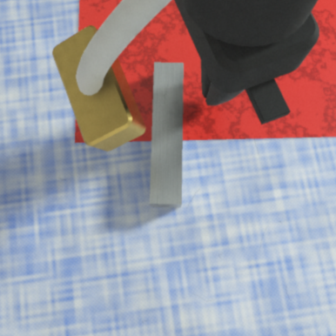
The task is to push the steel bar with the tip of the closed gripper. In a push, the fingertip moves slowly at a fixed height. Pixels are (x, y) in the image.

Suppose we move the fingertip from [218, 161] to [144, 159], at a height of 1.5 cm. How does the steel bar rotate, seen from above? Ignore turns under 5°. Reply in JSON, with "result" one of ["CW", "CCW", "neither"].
{"result": "CW"}
